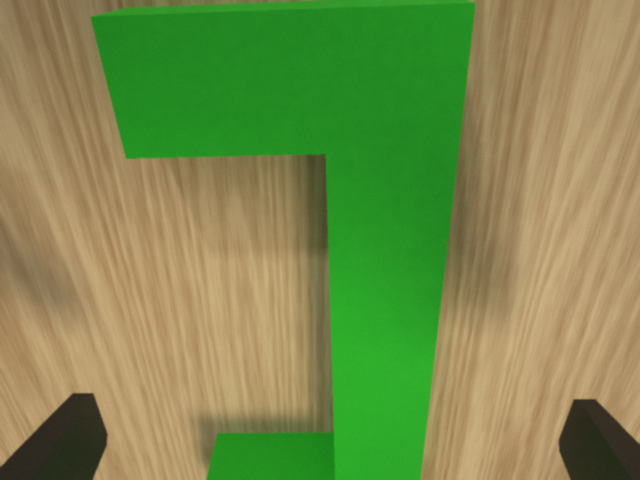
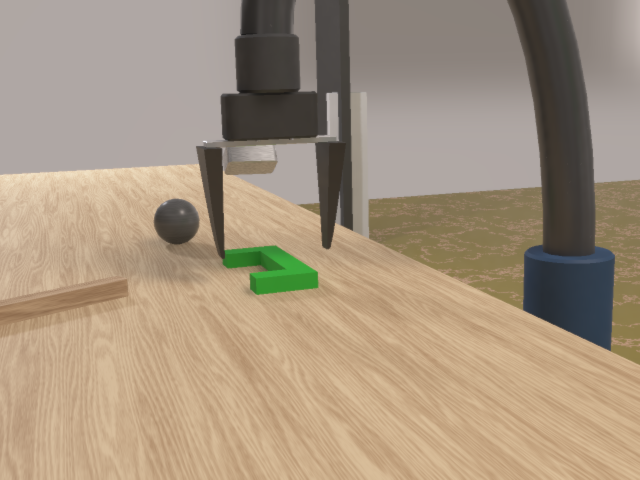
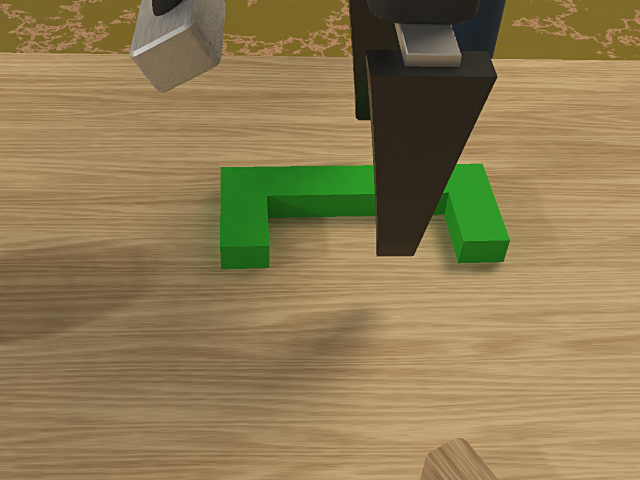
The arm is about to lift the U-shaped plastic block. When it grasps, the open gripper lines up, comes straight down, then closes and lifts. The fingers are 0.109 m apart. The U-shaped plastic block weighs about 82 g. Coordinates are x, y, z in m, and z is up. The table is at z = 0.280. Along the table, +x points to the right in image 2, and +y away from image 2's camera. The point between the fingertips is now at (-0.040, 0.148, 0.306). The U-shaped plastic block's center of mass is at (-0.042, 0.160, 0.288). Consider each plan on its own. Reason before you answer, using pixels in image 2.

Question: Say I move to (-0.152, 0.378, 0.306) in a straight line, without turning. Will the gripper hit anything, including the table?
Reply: Path of the gripper's tip: (274, 252) to (199, 219)
Height above the table: 0.026 m to 0.026 m
After 0.201 m, a finger hits the ball at (168, 224).
Answer: Yes.

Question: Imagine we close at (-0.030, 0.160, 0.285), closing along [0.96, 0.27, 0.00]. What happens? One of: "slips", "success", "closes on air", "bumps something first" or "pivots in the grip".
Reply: Open fingertips: (235, 273) and (335, 264)
Their height above the table: 0.005 m
Way in: clear.
The fingers overlap it by 0.011 m from their tips.
Width at the pads: 0.025 m
Once gripped, the pads press on it head-on.
Weight: about 82 g
Center of mass: (274, 267), 0.011 m horizontally from the middle of where it's gripped
The pads can hold that.
Answer: success
